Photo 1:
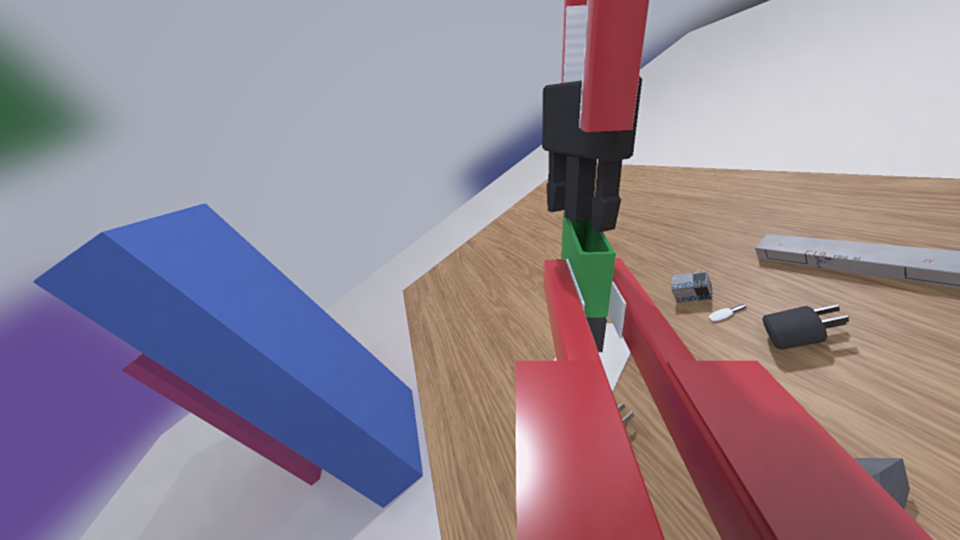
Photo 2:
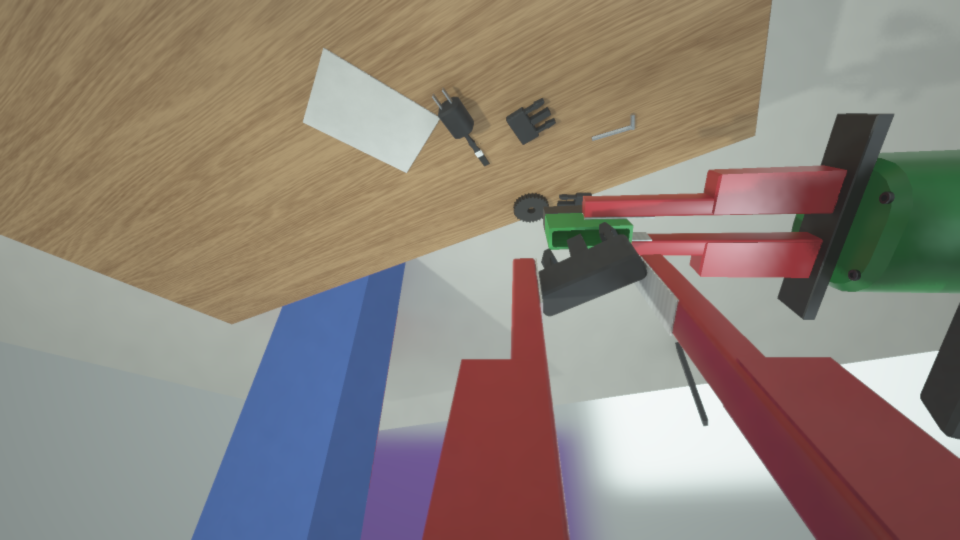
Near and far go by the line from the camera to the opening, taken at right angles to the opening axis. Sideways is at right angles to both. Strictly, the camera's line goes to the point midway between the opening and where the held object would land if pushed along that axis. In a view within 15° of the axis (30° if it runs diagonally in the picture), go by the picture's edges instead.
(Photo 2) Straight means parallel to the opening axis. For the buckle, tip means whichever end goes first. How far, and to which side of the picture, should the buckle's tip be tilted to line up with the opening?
3° to the left

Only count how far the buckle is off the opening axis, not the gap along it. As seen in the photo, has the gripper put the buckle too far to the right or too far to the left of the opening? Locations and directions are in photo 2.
It has put it too far to the left.

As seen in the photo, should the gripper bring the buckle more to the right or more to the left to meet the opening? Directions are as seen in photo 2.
It should bring it more to the right.

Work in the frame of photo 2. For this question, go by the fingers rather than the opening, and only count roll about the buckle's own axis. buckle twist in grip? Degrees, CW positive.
-27°

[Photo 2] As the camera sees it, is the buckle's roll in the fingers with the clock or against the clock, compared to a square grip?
against the clock

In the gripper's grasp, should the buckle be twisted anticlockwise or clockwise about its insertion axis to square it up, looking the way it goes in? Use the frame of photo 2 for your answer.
Clockwise

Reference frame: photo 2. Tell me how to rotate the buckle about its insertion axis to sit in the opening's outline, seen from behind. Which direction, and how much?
Clockwise, 27 degrees

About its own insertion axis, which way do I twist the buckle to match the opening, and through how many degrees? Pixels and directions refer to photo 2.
Clockwise, through 27 degrees.

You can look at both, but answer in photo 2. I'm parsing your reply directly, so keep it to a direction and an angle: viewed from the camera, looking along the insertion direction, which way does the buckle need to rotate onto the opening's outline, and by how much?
clockwise 27°
